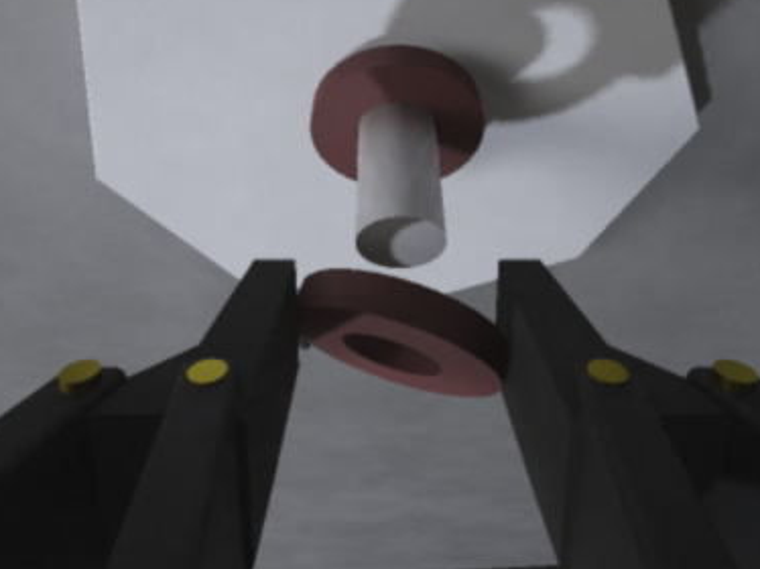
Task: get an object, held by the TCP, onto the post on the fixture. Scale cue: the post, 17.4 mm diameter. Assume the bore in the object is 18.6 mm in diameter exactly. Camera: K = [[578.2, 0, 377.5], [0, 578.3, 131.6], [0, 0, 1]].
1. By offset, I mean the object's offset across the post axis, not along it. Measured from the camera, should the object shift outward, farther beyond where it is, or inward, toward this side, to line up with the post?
Inward
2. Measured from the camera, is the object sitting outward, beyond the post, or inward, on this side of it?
Outward
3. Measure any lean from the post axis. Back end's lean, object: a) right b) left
b
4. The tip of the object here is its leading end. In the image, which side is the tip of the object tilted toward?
Right
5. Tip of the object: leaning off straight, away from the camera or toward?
Toward
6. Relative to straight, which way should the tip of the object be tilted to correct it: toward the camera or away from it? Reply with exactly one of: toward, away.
away
